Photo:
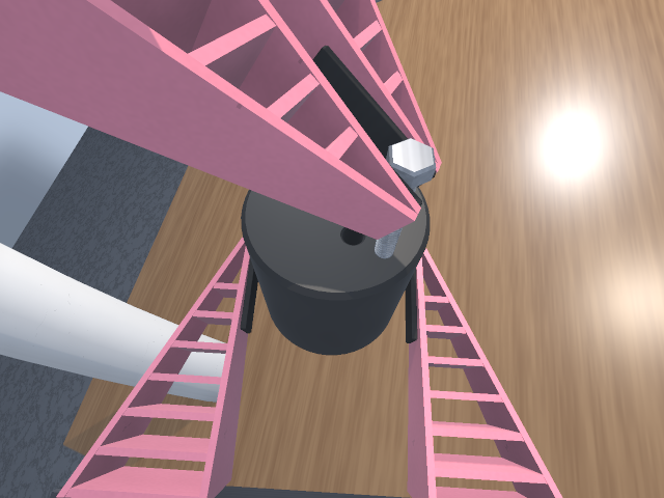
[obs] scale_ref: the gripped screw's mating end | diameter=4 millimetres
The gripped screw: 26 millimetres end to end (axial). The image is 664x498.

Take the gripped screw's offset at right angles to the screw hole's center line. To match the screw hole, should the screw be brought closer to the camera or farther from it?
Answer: Farther
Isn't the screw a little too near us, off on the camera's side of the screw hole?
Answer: Yes
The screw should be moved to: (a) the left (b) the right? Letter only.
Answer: a
